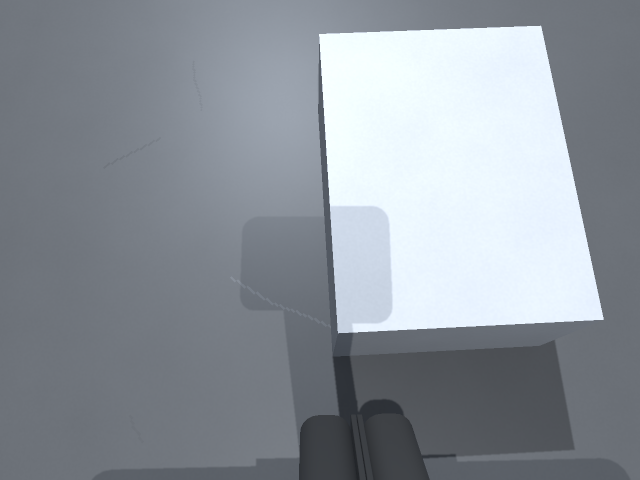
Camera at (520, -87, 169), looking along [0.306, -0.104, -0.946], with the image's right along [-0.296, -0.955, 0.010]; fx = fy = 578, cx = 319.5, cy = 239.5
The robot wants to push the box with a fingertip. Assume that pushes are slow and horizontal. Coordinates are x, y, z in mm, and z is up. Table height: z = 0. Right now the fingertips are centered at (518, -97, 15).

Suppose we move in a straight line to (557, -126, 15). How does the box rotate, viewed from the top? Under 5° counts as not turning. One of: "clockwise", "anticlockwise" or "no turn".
no turn

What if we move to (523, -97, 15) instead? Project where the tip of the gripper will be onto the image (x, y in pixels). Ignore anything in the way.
(351, 414)

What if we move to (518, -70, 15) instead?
(251, 467)
